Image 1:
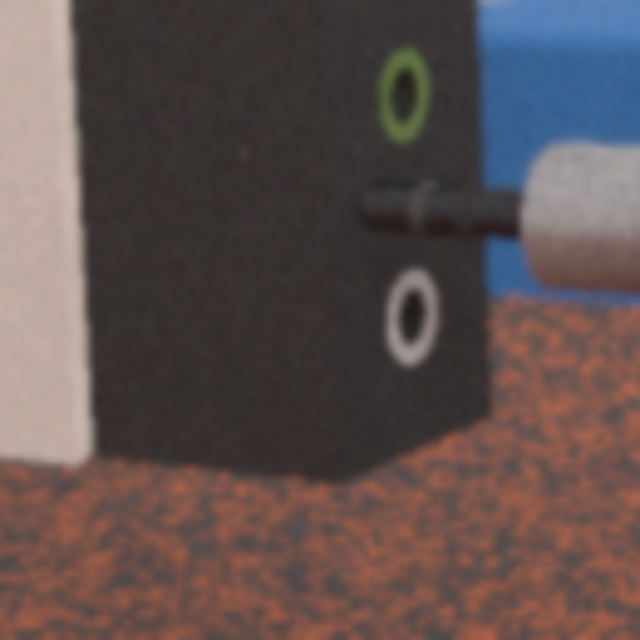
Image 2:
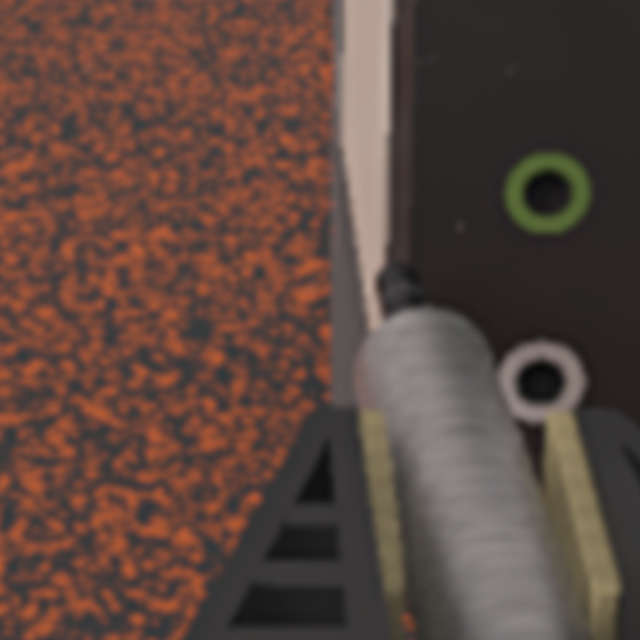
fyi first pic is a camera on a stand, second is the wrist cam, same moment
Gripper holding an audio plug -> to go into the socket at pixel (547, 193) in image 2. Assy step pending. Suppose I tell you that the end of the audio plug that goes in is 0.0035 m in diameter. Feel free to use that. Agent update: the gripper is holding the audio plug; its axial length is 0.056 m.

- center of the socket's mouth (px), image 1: x=403, y=95
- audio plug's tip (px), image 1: x=365, y=205
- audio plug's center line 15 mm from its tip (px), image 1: x=567, y=217
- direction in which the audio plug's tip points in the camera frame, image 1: [-0.84, -0.08, 0.54]
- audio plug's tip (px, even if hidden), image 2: x=395, y=279
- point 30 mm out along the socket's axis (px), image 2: x=619, y=392
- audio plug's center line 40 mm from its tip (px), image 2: x=490, y=599
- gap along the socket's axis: 4 mm
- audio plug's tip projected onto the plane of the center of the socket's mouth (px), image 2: x=391, y=257
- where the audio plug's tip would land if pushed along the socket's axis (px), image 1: x=318, y=202

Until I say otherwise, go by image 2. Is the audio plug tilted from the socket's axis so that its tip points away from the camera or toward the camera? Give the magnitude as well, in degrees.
toward, 1°

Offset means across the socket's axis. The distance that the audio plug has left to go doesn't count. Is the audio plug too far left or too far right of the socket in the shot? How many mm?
Left, 13 mm

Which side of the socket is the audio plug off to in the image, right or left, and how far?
Left, 13 mm

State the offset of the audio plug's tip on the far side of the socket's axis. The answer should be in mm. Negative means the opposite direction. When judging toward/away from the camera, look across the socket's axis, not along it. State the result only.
2

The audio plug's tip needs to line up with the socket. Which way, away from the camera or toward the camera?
toward

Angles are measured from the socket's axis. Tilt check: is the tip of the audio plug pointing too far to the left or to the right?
left

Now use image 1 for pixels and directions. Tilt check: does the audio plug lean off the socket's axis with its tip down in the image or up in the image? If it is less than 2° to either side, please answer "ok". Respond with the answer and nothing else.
ok

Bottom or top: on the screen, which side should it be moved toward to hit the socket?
top

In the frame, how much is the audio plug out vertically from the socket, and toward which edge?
8 mm, toward the bottom edge
